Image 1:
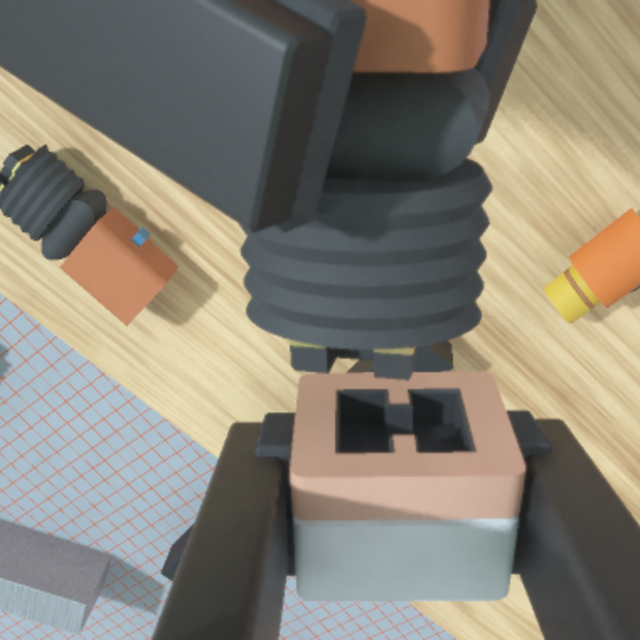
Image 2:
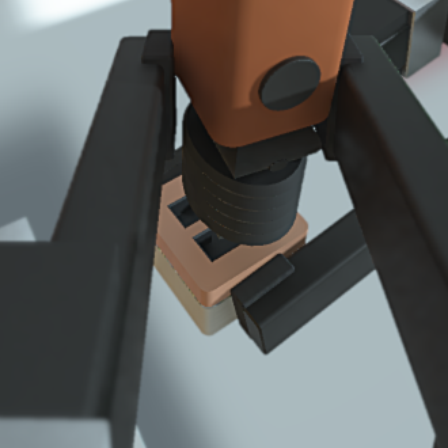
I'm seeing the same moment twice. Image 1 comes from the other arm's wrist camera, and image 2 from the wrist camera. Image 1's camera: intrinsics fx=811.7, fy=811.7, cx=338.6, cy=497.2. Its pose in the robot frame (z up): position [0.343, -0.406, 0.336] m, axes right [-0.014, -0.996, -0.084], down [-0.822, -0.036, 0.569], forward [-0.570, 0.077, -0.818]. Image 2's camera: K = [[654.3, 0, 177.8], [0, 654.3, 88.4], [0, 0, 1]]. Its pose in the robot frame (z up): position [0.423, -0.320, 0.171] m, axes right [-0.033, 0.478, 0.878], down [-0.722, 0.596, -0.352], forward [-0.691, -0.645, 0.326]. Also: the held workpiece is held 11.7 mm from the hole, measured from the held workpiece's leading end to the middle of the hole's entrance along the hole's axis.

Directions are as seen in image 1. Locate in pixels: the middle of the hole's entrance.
[401, 418]

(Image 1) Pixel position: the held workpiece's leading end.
[362, 350]

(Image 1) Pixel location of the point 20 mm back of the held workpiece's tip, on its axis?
[361, 212]

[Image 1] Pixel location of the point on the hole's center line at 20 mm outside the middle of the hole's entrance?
[405, 294]

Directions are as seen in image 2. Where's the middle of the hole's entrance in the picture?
[221, 213]

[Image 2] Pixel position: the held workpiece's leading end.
[237, 202]

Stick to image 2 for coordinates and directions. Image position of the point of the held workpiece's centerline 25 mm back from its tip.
[243, 132]

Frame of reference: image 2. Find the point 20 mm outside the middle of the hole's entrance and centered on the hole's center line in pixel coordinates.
[221, 164]

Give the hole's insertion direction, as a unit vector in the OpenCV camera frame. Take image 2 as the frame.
[0.04, 0.72, 0.69]

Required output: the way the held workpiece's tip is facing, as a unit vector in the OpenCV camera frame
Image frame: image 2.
[0.01, 0.73, 0.69]

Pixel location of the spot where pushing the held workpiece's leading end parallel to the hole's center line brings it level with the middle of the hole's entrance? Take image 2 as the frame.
[236, 229]

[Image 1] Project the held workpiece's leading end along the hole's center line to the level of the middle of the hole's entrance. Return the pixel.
[362, 419]

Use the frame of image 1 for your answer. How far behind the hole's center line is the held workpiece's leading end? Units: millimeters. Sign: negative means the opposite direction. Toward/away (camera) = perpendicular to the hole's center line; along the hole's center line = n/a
-0.5

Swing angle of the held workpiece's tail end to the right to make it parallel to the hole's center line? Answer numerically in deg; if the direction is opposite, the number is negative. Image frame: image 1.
0

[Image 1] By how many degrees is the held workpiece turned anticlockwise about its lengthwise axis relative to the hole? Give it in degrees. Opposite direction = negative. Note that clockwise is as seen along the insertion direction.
-12

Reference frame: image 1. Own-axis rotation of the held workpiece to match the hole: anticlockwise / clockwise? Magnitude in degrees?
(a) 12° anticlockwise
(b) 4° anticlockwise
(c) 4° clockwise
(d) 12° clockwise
a

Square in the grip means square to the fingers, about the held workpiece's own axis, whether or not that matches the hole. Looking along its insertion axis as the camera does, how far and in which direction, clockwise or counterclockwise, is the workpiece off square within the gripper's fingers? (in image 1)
It's 23° counterclockwise off square in the fingers.

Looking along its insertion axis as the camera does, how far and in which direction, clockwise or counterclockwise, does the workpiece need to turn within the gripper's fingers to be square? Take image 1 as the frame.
It needs to turn 23° clockwise in the fingers.

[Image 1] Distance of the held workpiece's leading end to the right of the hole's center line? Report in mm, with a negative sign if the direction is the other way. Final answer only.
-6.1

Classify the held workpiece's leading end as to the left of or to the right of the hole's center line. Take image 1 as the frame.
left

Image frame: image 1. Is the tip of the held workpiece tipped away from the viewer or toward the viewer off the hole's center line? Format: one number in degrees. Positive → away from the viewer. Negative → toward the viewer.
2

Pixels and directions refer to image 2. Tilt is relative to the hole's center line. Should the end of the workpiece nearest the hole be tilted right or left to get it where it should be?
right

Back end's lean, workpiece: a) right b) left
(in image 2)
a
